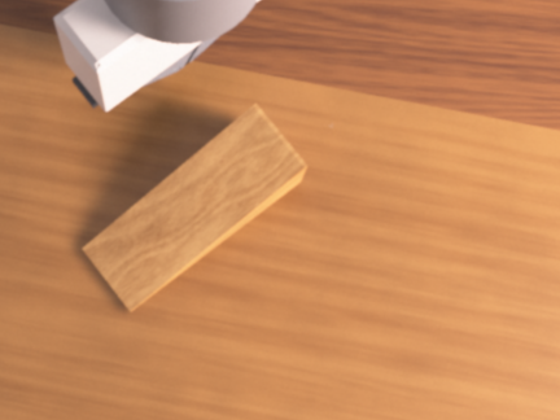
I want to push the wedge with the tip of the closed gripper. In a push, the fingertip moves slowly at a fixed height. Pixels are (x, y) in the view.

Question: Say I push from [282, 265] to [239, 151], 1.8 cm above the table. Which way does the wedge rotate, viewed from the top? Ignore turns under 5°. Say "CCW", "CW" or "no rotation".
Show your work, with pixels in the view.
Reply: In the view, it goes mostly up.
The center of mass is at [216, 192].
The push's line passes right of the center of mass.
Pushing up, right of the center of mass, turns it counterclockwise.
Answer: CCW
